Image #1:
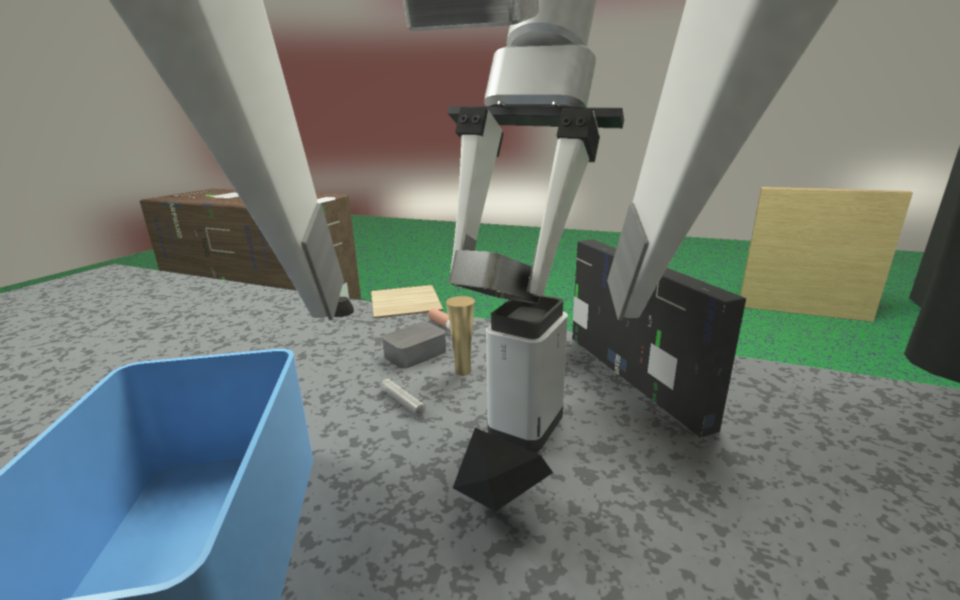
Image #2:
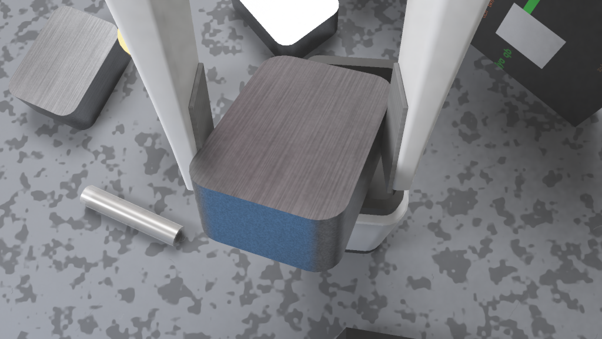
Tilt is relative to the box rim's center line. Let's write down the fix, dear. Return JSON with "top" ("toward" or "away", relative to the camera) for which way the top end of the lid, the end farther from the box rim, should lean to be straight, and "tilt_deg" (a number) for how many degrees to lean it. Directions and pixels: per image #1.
{"top": "toward", "tilt_deg": 25}

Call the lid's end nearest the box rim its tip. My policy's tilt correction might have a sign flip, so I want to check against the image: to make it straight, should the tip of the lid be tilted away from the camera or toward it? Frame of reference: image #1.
The tip should be tilted away from the camera.

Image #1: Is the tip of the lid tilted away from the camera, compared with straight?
No

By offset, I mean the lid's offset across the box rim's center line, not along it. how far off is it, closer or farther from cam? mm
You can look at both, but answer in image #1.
closer, 12.3 mm

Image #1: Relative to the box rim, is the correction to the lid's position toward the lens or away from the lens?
Away from the lens

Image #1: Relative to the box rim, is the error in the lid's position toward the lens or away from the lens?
Toward the lens

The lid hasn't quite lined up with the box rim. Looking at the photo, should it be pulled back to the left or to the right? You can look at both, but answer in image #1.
It should be pulled back to the right.

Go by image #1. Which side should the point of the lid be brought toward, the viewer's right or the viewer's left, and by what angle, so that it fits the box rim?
The viewer's right, 11°
